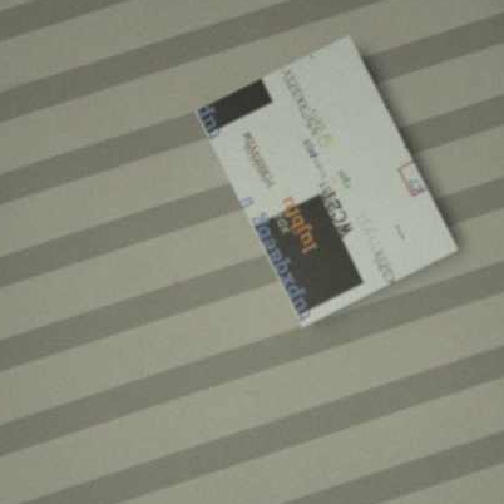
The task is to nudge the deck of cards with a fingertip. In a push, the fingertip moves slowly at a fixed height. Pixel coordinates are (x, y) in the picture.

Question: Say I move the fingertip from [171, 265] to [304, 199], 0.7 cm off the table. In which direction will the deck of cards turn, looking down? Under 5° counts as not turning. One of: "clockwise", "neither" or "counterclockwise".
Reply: neither
